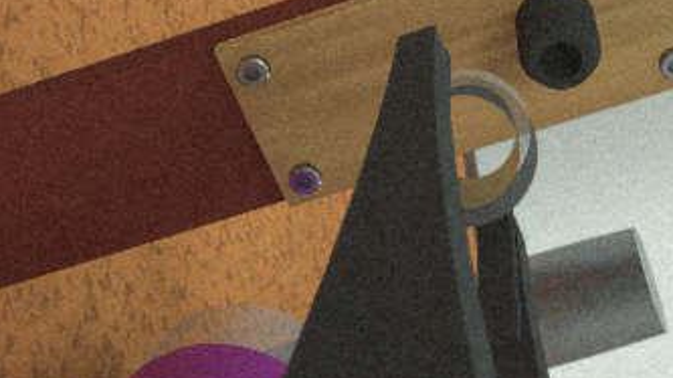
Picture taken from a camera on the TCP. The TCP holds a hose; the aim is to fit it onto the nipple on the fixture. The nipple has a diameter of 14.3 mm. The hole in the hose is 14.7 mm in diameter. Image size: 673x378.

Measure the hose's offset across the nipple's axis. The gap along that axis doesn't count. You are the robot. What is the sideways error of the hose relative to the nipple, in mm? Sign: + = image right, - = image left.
-16 mm
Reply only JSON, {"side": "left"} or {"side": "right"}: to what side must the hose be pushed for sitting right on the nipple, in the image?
{"side": "right"}
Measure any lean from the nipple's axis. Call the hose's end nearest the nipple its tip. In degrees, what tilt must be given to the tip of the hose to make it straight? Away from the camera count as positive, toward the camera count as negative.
-28.7°
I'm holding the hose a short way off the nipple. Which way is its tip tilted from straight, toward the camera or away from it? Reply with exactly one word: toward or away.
away
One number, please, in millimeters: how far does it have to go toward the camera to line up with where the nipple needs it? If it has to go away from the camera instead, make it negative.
+3 mm
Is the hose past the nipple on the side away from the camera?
Yes
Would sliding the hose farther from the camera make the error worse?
Yes
